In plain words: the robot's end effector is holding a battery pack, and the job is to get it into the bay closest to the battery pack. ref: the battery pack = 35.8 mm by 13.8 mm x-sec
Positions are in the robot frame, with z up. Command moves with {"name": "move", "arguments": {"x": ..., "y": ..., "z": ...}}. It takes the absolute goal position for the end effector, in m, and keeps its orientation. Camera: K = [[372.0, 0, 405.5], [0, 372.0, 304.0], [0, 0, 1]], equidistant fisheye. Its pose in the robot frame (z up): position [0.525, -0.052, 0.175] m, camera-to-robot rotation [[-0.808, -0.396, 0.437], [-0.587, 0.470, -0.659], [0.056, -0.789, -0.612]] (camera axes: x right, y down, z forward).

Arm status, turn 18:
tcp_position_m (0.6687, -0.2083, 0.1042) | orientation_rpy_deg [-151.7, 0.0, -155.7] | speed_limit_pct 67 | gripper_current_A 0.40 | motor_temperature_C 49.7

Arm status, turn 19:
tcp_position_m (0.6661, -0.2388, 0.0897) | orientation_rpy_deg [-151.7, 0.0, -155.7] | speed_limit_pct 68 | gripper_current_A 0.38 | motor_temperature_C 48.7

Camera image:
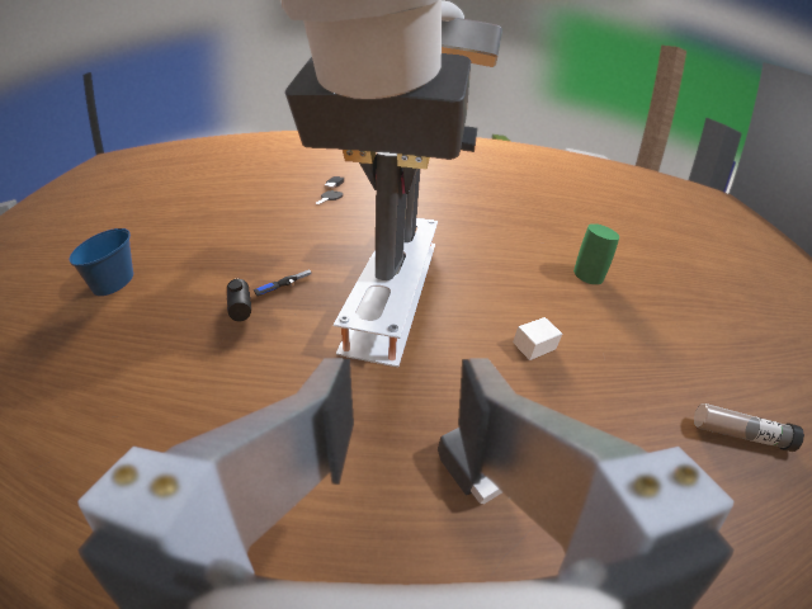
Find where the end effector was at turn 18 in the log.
(0.6687, -0.2083, 0.1042)
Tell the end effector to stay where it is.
{"name": "move", "arguments": {"x": 0.6661, "y": -0.2388, "z": 0.0897}}
